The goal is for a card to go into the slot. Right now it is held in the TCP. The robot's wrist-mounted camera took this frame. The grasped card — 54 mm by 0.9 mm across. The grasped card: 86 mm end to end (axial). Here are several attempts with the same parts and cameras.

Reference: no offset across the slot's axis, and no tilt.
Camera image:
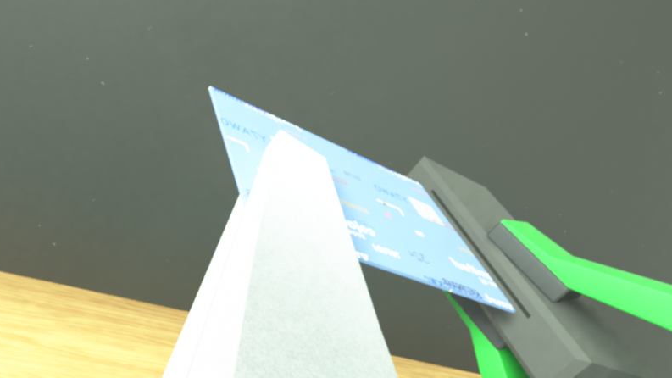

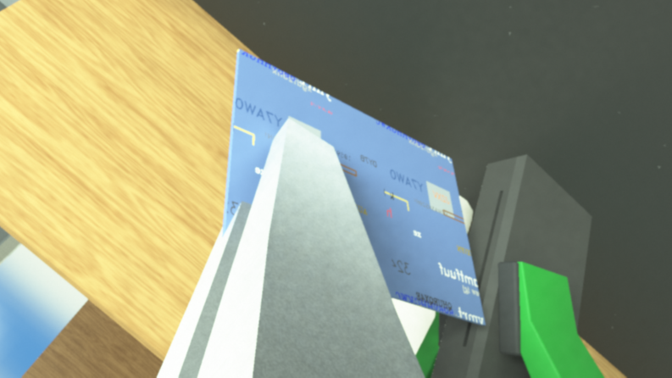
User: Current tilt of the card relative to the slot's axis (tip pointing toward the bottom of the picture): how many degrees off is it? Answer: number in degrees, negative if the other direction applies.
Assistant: -12

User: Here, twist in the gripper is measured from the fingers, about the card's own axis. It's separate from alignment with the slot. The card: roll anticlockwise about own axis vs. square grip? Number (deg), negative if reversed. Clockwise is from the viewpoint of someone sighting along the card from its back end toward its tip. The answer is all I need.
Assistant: -26
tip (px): [466, 234]
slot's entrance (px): [484, 262]
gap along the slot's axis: 10 mm

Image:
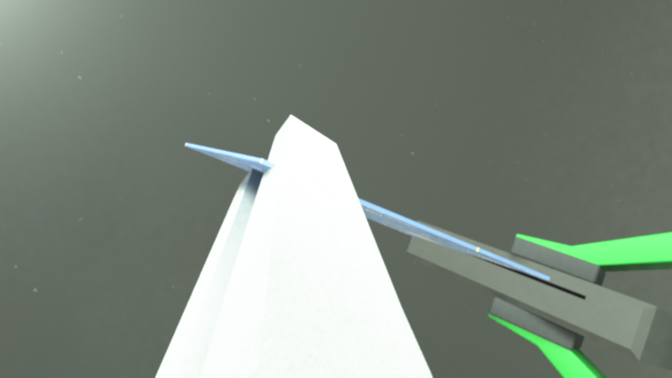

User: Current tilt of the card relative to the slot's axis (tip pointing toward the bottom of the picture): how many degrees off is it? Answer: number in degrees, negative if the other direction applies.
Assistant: 0

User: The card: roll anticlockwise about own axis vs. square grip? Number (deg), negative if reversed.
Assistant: 31
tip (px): [468, 252]
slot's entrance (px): [503, 266]
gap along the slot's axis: 33 mm

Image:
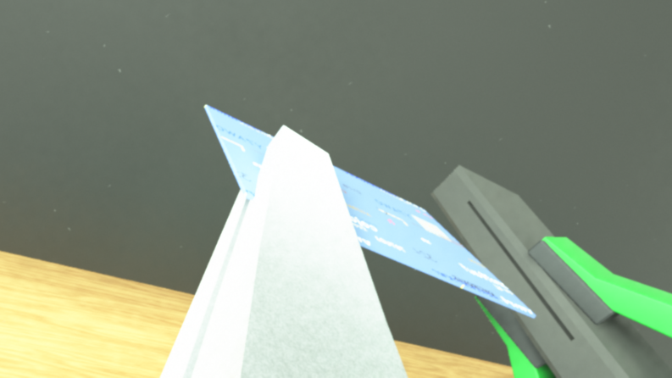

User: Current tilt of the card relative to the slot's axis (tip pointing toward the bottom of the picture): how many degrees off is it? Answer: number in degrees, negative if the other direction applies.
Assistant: 2

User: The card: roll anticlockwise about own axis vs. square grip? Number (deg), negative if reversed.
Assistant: 11
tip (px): [470, 255]
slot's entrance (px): [513, 261]
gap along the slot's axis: 17 mm

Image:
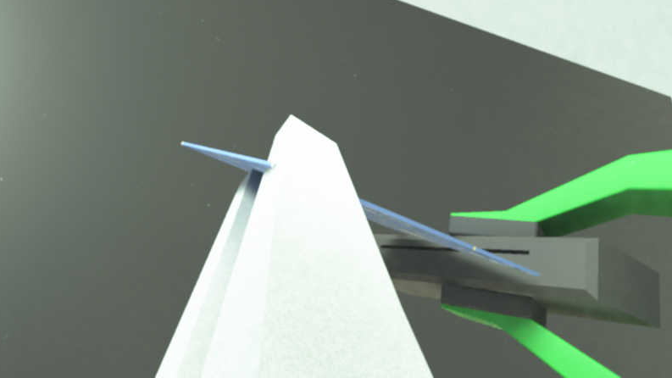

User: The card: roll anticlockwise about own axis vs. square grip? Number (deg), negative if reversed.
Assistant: 32
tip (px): [457, 248]
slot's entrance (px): [445, 249]
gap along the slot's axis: 3 mm

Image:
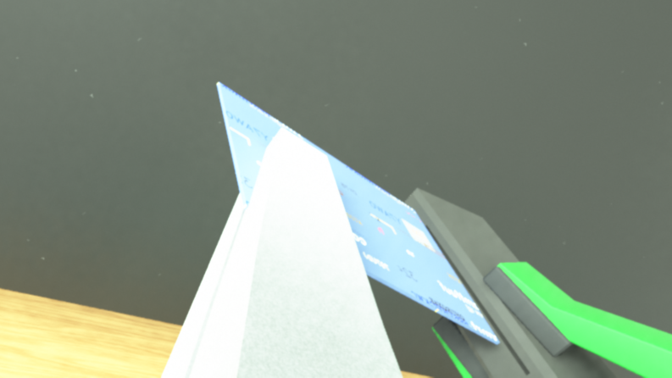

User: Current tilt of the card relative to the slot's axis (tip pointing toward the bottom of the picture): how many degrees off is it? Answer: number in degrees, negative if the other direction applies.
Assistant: 8

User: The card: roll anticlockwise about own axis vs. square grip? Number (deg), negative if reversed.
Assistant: 0
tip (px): [450, 268]
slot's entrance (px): [469, 289]
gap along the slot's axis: 2 mm

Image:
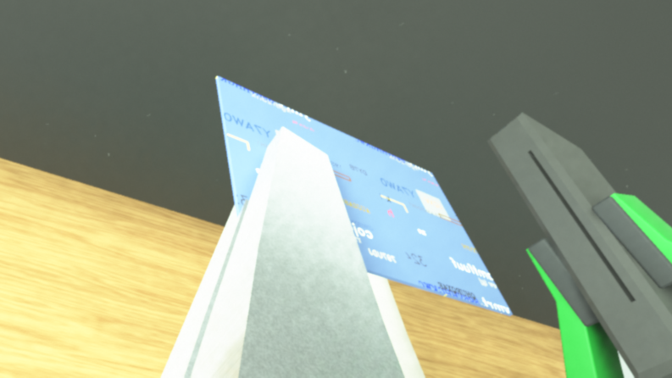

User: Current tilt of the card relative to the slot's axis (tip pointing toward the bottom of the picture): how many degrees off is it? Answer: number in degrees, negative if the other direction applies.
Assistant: -1

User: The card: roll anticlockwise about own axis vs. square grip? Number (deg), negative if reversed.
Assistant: -7
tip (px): [466, 235]
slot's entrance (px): [574, 216]
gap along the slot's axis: 18 mm

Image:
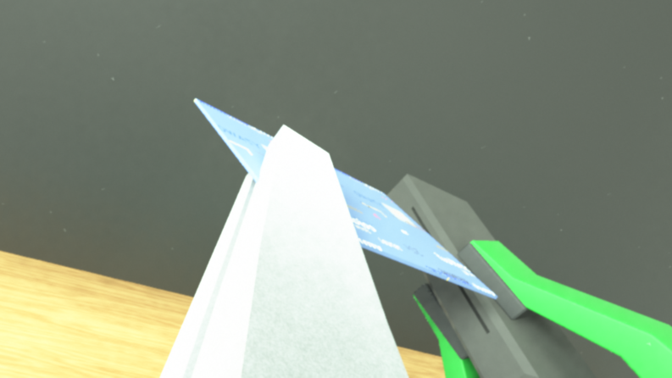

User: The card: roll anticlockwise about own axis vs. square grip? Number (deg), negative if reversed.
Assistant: 10
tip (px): [433, 239]
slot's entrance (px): [445, 262]
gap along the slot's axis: 13 mm
